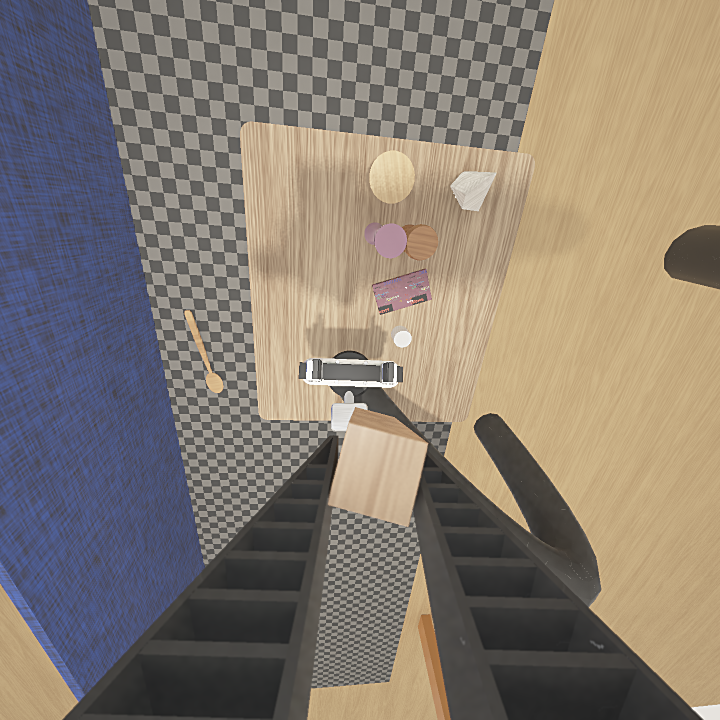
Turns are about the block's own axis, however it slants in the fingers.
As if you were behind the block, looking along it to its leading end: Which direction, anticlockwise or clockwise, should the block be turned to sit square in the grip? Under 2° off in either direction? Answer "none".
anticlockwise
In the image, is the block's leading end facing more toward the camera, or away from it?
away
